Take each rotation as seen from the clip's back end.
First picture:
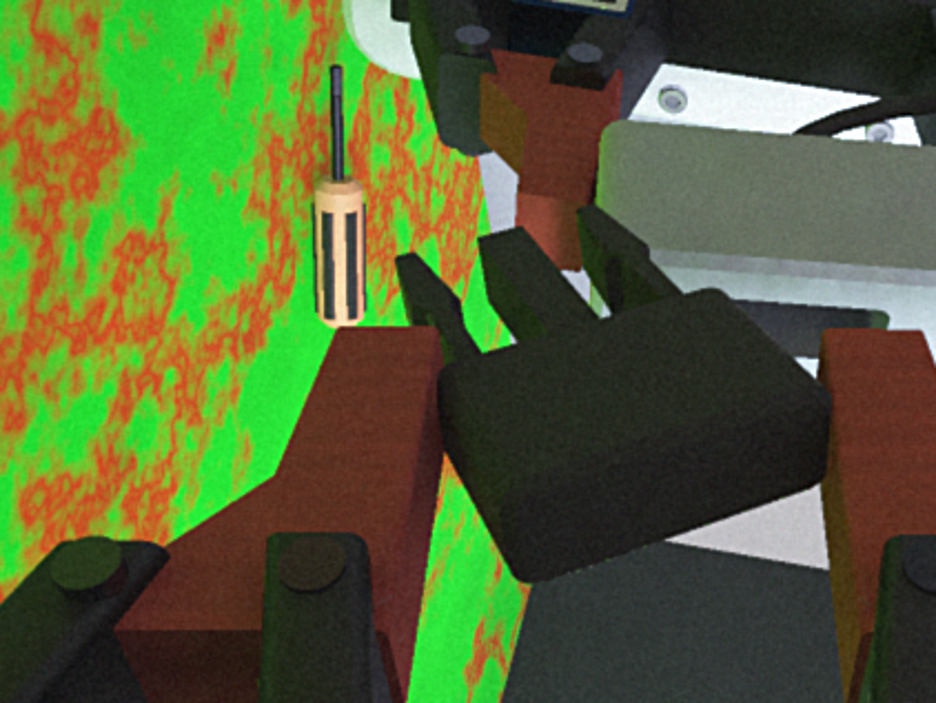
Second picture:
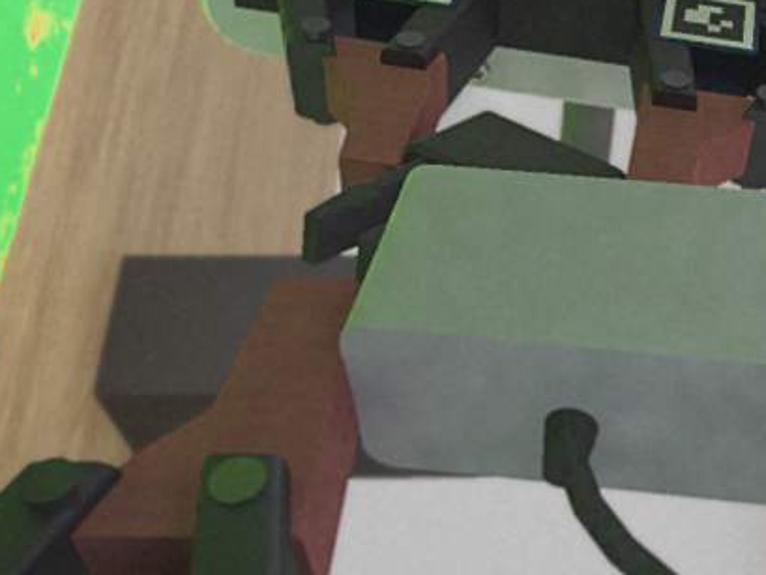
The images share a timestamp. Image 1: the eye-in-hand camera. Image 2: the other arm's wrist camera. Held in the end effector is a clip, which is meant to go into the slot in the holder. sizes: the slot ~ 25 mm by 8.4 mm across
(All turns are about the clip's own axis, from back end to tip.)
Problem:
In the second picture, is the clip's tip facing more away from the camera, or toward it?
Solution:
toward
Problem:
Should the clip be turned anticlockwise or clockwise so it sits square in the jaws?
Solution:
clockwise
